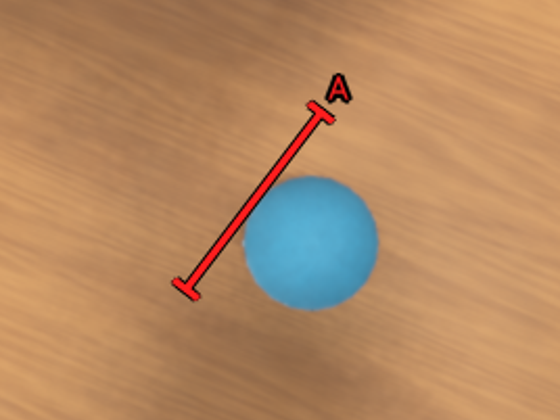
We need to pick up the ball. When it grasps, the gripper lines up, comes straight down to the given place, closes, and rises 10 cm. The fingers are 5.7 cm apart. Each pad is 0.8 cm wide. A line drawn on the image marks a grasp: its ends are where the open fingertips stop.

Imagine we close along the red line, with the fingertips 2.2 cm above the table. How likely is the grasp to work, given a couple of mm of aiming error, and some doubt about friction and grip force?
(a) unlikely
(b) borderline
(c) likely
a
